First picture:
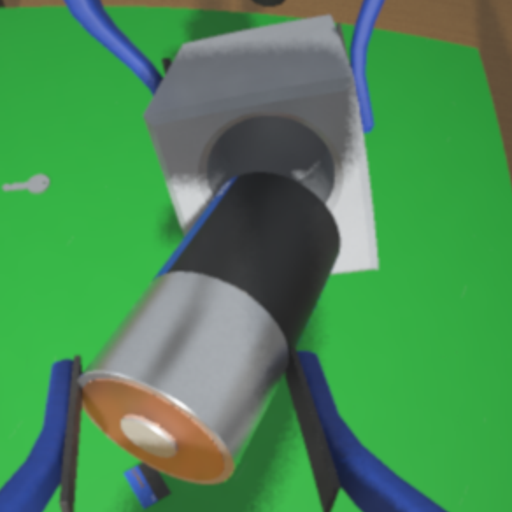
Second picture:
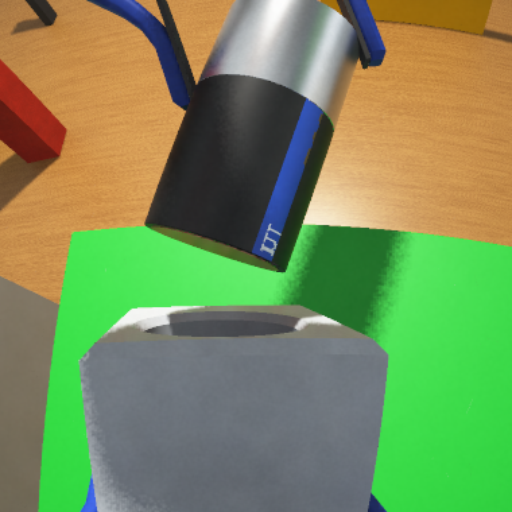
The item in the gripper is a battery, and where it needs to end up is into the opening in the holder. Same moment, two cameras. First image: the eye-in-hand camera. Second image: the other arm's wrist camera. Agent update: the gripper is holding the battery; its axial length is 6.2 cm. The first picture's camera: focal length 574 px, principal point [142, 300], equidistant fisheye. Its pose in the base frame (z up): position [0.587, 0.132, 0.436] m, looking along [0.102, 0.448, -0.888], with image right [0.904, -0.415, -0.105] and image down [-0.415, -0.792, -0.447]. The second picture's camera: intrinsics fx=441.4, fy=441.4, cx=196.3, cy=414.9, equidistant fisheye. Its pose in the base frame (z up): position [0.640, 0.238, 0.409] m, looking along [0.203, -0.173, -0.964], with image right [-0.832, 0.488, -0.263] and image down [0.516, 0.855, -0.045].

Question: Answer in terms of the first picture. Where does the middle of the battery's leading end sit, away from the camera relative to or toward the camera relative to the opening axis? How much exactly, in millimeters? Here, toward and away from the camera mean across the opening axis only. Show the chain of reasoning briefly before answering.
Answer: The first picture: tip at [276, 229], opening at [270, 179]
The second picture: tip at [214, 248], opening at [221, 321]
Let g be the gap along the axis, d the offset away from the first picture's camera, and s the offset to the right in the first picture
s ≈ 2.0 mm
In the first picture it looks 11.9 mm out along the axis: 0.48 g + 0.88 d - 0.01 s = 11.9
In the second picture it looks 16.4 mm out along the axis: 0.99 g + 0.14 d + 0.02 s = 16.4
Solving: g = 15.8 mm, d = 4.9 mm
So: away, 4.9 mm
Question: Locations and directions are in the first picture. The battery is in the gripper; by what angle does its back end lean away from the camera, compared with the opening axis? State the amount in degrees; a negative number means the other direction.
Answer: 7
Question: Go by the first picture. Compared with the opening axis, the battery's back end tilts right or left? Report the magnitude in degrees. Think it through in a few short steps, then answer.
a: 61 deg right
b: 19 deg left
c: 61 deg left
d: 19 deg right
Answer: Tip at [276, 229]
50 mm back along its center line: [179, 388]
If it were straight, that would be at [265, 387]
The difference has a component of 88.4 px left
At about 5.45 px/mm, that's 88.4 / 5.45 = 16.2 mm
Its back end leans asin(16.2 / 50) = 19° that way, so its tip points right
So: b
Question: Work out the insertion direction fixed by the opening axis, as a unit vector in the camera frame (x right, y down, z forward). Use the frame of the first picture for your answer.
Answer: [0.21, -0.65, 0.73]
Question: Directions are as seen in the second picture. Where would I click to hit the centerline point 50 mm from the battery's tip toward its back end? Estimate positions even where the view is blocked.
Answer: [282, 63]
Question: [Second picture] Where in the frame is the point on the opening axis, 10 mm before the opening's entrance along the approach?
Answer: [220, 275]
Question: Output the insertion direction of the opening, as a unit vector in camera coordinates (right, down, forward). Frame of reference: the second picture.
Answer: [0.02, 0.94, 0.35]
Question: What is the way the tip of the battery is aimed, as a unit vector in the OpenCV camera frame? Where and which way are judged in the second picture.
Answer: [-0.32, 0.90, 0.28]
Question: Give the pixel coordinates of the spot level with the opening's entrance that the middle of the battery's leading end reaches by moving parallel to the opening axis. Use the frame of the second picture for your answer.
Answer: [215, 318]
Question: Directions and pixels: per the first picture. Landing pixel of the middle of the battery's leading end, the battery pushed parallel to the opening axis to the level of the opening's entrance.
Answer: [277, 195]
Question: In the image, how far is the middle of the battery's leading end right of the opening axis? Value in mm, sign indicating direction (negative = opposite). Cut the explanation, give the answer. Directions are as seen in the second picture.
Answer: -1.1
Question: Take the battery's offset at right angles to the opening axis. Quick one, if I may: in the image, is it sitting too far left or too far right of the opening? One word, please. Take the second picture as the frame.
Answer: left
